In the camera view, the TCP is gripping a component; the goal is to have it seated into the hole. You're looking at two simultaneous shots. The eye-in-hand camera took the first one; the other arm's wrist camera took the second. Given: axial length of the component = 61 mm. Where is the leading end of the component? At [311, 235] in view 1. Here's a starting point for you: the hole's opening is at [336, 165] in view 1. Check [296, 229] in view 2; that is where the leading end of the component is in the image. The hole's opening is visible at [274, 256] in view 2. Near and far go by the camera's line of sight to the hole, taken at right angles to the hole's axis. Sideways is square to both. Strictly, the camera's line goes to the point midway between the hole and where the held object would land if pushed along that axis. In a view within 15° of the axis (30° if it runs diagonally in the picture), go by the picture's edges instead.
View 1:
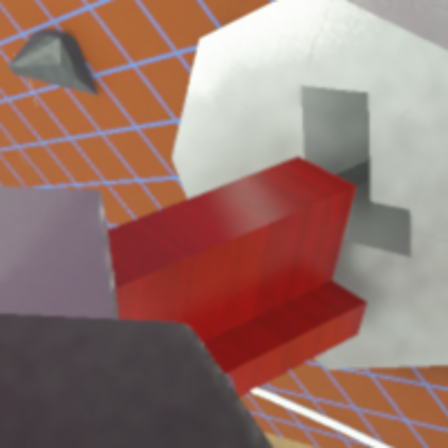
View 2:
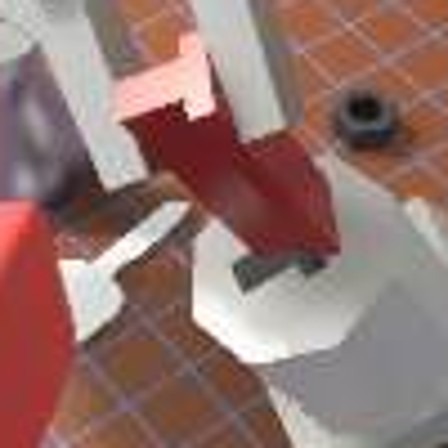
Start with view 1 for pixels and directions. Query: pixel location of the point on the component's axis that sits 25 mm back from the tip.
[160, 302]
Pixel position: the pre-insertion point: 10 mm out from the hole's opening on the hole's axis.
[282, 189]
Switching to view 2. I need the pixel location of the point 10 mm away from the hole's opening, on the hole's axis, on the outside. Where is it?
[254, 235]
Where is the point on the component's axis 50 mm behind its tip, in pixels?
[190, 115]
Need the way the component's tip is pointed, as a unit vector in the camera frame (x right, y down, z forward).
[0.31, 0.41, 0.86]
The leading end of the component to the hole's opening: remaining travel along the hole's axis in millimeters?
4.6 mm
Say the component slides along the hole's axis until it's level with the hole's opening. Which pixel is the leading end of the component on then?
[304, 239]
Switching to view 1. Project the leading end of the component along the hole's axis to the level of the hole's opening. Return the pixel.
[335, 223]
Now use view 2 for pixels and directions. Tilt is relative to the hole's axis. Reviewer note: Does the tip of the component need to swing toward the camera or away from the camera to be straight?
The tip needs to swing 1.8° toward the camera.
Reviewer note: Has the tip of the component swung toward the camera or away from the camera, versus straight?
The tip has swung 1.8° away from the camera.
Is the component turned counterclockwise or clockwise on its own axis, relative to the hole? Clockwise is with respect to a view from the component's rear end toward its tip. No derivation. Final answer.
Clockwise
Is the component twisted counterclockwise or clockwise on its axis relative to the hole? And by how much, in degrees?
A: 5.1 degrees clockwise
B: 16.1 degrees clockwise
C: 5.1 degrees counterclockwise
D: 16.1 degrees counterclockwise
B
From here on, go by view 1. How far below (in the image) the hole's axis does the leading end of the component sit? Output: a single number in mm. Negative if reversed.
6.5
